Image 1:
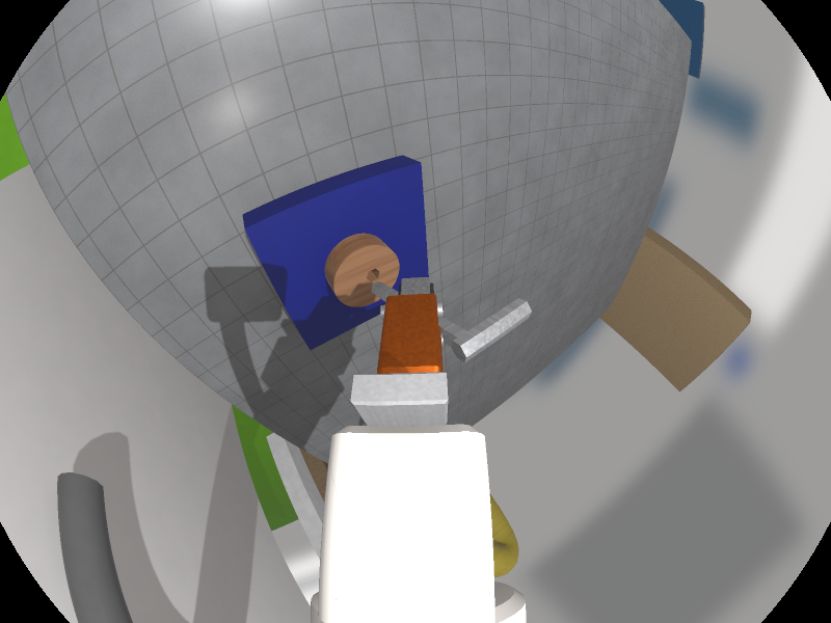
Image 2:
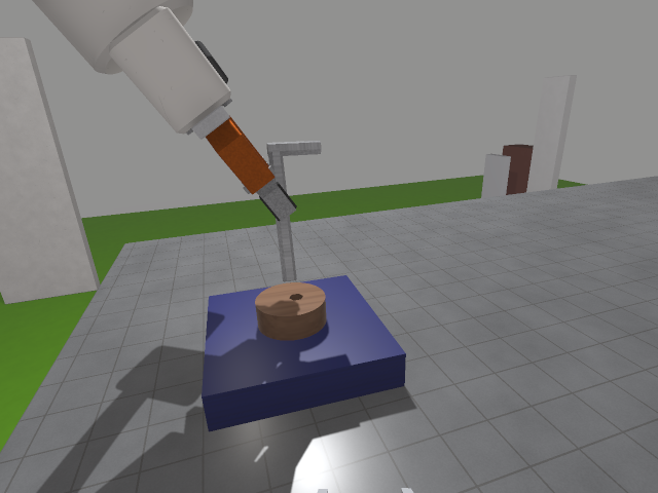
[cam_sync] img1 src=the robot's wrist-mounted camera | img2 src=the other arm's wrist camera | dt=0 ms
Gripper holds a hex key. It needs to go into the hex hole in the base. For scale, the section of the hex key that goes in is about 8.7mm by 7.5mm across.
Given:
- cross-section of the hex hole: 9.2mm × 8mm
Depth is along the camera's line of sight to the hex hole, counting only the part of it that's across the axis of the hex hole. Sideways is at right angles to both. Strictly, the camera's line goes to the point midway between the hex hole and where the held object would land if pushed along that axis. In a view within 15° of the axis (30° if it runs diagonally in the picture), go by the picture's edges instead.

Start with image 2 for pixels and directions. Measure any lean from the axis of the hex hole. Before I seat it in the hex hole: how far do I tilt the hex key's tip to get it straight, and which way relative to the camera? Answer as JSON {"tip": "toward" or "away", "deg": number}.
{"tip": "away", "deg": 22}

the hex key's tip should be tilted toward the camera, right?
no

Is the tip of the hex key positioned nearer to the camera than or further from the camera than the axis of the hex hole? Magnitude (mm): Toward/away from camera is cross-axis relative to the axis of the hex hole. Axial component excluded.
0.6 mm nearer

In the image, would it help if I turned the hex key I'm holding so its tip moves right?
No

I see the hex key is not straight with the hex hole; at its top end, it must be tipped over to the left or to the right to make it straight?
It must be tipped to the right.
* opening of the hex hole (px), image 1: [373, 275]
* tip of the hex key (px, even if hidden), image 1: [377, 288]
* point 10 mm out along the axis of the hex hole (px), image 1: [380, 284]
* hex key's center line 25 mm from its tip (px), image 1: [396, 300]
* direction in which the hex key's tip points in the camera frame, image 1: [-0.49, -0.31, 0.82]
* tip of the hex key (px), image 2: [289, 280]
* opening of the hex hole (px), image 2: [296, 296]
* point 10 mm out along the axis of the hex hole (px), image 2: [295, 282]
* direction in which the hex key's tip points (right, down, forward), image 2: [0.12, 0.99, -0.01]
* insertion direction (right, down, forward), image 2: [0.04, 0.93, 0.35]
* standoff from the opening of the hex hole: 11.7 mm
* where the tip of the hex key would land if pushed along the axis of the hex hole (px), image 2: [291, 297]
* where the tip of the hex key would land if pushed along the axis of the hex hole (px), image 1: [368, 277]

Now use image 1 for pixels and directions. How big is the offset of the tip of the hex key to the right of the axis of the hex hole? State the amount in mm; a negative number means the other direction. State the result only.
-3.0

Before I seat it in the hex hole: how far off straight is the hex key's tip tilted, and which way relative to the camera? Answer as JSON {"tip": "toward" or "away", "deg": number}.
{"tip": "away", "deg": 20}

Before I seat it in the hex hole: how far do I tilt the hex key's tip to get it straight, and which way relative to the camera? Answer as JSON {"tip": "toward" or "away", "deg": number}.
{"tip": "toward", "deg": 20}
